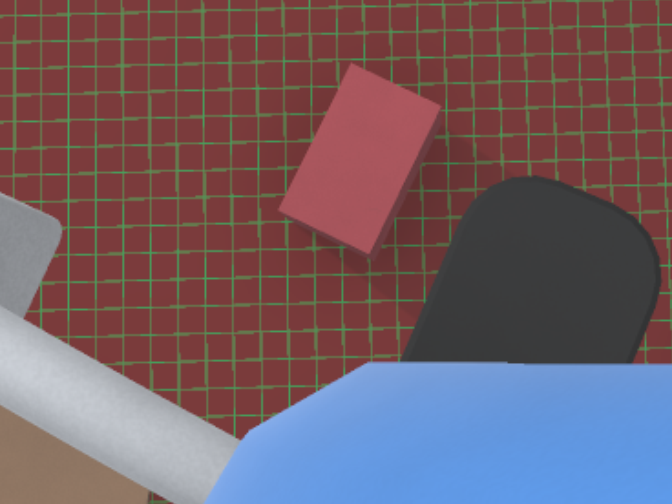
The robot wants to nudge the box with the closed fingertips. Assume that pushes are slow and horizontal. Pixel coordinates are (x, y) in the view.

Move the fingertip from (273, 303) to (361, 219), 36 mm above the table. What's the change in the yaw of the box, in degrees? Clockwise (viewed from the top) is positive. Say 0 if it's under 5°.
-10
